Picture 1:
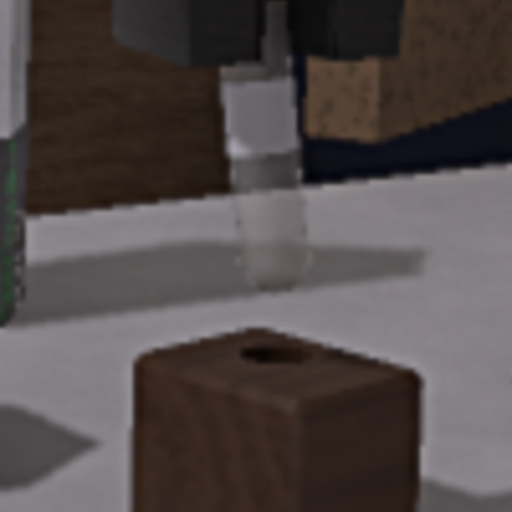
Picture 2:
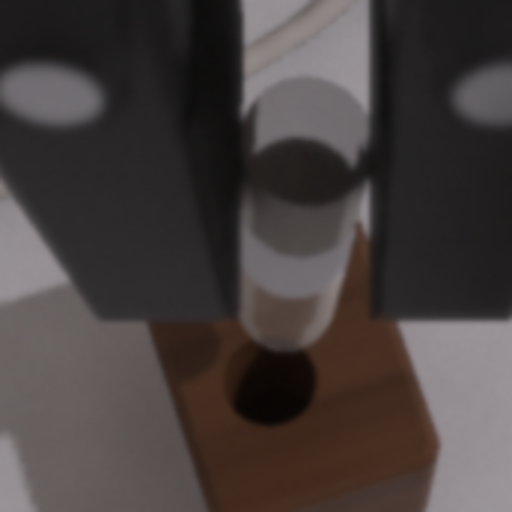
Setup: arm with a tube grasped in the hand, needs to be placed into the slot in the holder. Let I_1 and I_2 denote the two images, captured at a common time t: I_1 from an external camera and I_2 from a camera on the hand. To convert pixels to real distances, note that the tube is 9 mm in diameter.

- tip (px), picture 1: (277, 292)
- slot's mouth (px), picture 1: (275, 354)
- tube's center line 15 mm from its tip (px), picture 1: (266, 177)
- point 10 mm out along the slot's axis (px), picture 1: (278, 280)
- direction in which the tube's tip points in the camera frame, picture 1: [0.09, 0.99, 0.12]
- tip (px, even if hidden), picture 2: (283, 315)
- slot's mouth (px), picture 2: (269, 381)
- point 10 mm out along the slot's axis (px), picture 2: (263, 343)
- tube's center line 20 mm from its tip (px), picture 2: (294, 236)
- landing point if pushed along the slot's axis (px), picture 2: (287, 351)
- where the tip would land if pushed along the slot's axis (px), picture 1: (274, 362)
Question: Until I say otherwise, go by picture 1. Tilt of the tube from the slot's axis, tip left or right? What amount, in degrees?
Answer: 7 deg right
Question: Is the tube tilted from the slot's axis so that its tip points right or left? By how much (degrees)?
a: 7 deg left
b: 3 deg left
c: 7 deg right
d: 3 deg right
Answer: c
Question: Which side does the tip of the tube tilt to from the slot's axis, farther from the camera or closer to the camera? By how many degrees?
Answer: 2 deg closer
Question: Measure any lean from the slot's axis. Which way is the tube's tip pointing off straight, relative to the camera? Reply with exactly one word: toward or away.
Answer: toward
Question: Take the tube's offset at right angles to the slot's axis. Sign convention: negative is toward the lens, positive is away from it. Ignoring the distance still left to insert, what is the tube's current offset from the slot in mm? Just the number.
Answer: -3.6
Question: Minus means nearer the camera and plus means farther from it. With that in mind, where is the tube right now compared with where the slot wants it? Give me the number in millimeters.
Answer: -3.6 mm
